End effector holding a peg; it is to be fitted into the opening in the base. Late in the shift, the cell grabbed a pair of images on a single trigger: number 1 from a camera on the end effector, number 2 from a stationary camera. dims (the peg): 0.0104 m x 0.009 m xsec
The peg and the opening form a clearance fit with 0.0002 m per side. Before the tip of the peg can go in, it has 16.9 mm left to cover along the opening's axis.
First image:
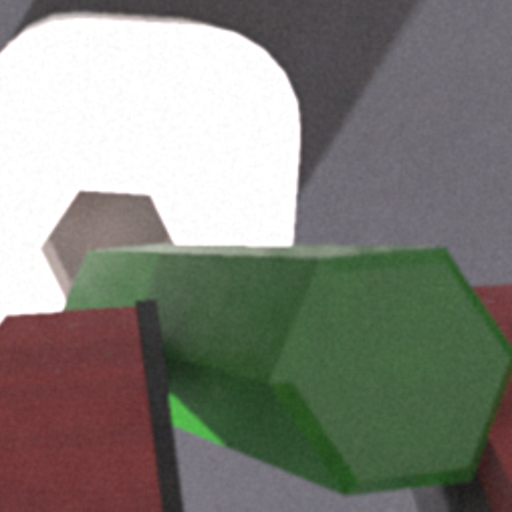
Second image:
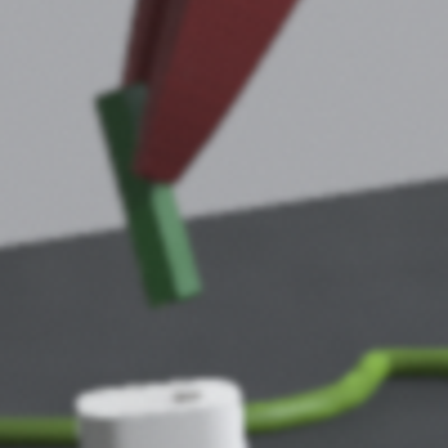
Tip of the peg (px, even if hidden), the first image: (131, 317)
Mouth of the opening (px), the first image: (110, 253)
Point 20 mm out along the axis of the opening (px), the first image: (120, 312)
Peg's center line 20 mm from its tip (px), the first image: (235, 338)
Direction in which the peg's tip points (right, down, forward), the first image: [-0.19, 0.14, 0.97]
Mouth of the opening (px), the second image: (176, 397)
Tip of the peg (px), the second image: (175, 302)
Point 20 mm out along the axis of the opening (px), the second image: (169, 286)
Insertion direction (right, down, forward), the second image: [0.07, 1.00, 0.00]
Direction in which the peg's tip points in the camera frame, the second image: [0.28, 0.94, -0.17]
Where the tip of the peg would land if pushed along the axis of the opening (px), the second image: (181, 396)
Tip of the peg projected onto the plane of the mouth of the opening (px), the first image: (121, 266)

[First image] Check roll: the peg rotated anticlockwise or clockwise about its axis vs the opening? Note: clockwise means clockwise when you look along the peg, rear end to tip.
Anticlockwise

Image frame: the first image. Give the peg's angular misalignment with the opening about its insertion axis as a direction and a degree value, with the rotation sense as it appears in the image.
anticlockwise 7 deg

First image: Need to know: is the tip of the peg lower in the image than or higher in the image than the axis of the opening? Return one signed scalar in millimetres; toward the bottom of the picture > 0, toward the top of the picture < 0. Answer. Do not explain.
+1.0

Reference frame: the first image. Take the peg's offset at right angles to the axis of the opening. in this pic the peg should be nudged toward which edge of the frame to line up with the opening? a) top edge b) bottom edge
a

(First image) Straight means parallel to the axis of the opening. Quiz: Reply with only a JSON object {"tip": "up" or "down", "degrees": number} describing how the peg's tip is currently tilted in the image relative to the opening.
{"tip": "down", "degrees": 10}

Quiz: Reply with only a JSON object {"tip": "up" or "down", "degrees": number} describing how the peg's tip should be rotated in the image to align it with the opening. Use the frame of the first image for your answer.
{"tip": "up", "degrees": 10}

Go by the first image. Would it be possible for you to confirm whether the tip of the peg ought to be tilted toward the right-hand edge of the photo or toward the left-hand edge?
It ought to be tilted toward the right-hand edge.

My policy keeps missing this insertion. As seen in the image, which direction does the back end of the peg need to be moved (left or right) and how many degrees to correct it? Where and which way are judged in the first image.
Left, 13 degrees

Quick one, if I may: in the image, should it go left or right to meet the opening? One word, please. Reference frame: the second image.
left
